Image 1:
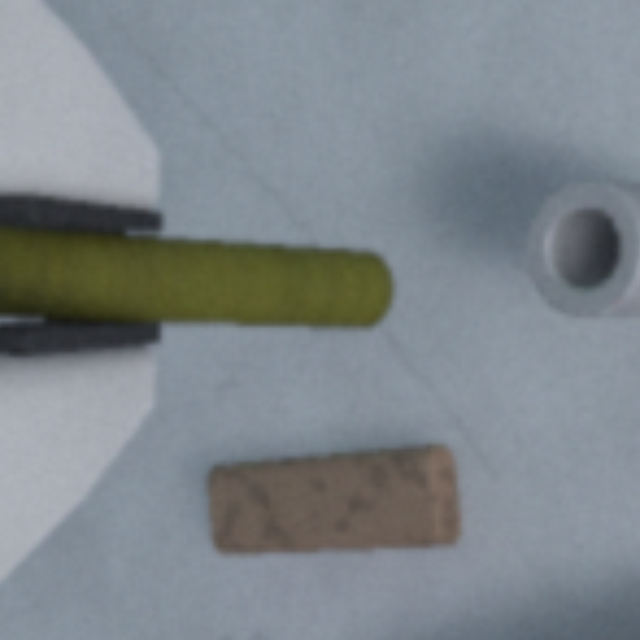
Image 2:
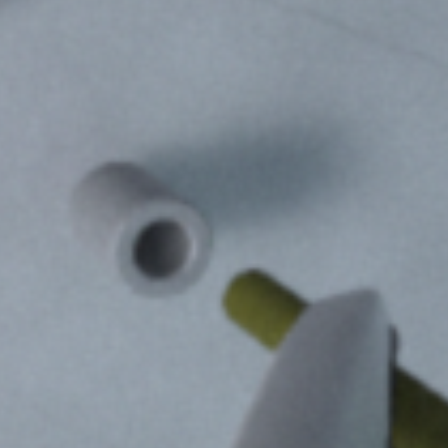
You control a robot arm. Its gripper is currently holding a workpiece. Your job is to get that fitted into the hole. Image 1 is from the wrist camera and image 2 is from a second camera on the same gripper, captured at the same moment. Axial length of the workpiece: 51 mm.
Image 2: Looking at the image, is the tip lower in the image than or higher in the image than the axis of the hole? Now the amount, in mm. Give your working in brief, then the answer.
Tip at x=247, y=296, hole at x=164, y=249
Gap along the axis ≈ 31.8 mm
Pushed straight in, it lands at x=152, y=218
Its miss has a component of 33.0 px toward the top of the picture
Scale that way ≈ 7.27 px/mm
Offset = 33.0 / 7.27 = 4.5 mm
Answer: higher, 4.5 mm
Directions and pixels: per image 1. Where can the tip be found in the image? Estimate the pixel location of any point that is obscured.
x=369, y=289
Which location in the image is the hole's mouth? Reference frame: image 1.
x=582, y=247
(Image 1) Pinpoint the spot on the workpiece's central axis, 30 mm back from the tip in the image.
x=106, y=277
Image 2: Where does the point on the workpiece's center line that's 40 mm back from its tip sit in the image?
x=420, y=423
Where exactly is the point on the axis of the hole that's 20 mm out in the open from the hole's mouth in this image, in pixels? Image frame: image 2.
x=221, y=298
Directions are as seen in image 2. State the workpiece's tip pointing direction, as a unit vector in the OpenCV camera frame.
[-0.52, -0.32, 0.79]
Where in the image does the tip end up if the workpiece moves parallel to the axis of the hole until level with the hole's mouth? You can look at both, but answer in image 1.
x=579, y=295
